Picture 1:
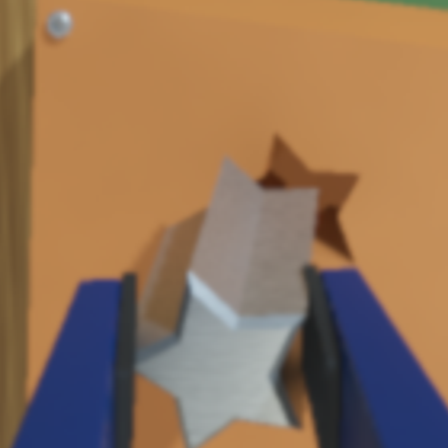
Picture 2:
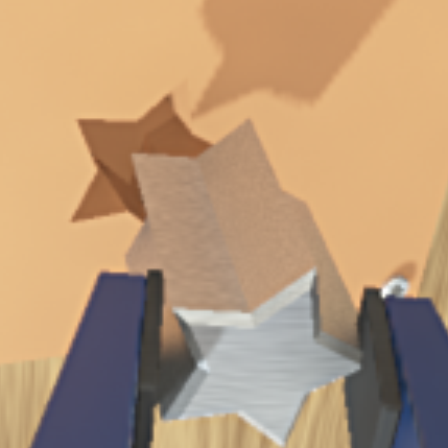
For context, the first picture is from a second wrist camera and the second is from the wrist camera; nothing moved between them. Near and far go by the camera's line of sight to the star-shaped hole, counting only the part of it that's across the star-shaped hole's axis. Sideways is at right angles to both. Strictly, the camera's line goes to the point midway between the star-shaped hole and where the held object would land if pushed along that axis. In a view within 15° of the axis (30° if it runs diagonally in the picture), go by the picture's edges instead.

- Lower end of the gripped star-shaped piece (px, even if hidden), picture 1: [250, 228]
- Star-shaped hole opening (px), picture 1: [295, 208]
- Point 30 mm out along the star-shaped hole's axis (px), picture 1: [244, 294]
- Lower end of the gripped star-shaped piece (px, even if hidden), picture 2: [206, 200]
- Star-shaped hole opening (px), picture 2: [148, 165]
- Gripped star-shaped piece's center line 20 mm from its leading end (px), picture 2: [233, 277]
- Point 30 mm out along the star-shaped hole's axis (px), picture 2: [224, 274]
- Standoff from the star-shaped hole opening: 10.8 mm
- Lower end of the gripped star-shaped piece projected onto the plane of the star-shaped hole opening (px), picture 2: [180, 165]
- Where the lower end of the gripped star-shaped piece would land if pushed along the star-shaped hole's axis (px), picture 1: [268, 200]
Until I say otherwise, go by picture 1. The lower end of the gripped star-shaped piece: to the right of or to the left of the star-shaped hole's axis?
Left
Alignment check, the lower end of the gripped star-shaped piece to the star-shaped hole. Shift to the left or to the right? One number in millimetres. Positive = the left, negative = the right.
-4.9
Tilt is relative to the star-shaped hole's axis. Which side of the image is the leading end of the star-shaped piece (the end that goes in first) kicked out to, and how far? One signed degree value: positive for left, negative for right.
10°
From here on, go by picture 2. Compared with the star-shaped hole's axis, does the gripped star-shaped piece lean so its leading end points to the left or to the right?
Right
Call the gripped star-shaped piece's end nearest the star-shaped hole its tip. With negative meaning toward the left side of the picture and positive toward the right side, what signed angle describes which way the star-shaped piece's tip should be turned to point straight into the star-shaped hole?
-9°
